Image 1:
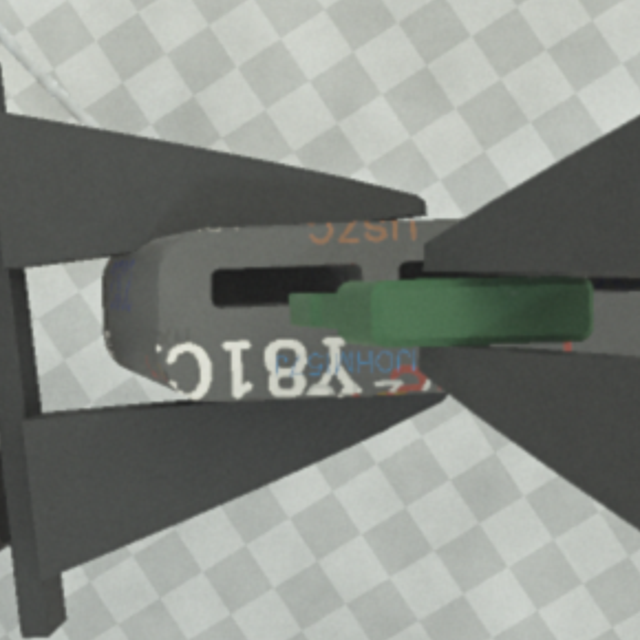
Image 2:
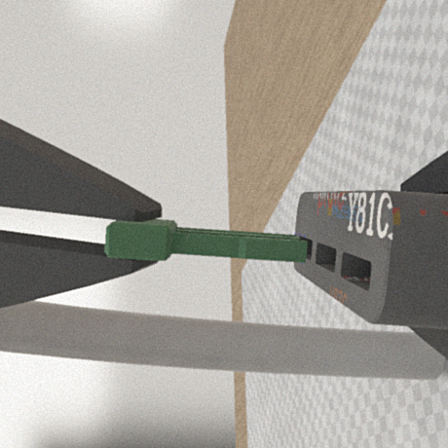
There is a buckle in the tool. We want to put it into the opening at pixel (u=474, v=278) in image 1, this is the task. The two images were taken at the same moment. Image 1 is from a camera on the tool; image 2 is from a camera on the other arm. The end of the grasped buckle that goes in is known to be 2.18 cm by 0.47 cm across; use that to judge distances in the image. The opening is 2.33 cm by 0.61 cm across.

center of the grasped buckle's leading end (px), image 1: [356, 307]
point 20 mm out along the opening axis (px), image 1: [531, 277]
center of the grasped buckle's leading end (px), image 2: [300, 247]
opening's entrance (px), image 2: [325, 256]
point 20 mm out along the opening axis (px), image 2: [250, 251]
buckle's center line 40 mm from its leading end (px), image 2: [127, 236]
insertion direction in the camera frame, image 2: [1.00, 0.07, 0.00]
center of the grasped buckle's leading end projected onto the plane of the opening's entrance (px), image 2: [347, 251]
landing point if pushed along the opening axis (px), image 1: [334, 306]
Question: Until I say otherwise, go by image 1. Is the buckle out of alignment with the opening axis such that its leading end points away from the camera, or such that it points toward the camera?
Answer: toward
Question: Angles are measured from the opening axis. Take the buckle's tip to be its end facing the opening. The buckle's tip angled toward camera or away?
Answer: toward
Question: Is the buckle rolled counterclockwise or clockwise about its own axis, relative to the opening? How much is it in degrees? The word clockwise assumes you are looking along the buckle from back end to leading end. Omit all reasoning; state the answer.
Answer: clockwise, 1°
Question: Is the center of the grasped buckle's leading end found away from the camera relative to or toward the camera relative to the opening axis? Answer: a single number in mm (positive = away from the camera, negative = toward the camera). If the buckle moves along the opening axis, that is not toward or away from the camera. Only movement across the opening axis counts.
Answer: -21.3
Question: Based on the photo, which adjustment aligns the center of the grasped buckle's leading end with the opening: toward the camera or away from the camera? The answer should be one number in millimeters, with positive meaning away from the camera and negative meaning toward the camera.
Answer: 21.3
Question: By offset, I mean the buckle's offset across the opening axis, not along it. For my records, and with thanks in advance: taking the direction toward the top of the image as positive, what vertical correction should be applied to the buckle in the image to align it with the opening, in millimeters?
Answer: +4.6 mm
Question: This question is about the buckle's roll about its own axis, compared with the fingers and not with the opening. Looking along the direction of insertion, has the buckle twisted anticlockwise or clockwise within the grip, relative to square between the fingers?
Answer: anticlockwise
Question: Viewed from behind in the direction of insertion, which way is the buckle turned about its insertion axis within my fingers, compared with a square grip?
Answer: Anticlockwise
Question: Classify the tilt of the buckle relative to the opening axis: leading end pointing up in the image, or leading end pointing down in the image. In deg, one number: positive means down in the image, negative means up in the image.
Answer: 0
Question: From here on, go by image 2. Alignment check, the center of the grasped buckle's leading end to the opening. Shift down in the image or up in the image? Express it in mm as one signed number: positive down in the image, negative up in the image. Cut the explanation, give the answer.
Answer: 1.7
